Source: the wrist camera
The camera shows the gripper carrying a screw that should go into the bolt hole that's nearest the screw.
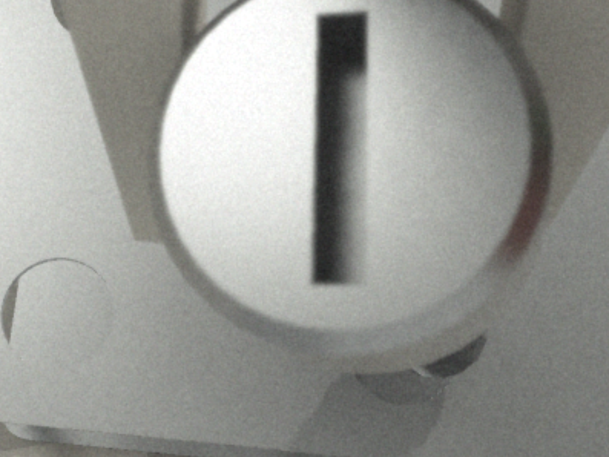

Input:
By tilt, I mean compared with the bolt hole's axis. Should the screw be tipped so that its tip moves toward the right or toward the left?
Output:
Its tip should move toward the left.

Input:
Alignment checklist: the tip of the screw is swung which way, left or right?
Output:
right

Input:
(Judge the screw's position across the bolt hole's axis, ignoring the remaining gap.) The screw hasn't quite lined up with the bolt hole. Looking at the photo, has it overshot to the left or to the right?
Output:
It has overshot to the right.

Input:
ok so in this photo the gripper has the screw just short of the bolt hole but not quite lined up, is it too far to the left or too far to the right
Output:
too far to the right

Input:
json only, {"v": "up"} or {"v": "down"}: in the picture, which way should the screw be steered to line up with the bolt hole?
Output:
{"v": "down"}

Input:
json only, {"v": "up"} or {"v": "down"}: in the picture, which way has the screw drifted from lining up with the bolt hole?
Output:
{"v": "up"}
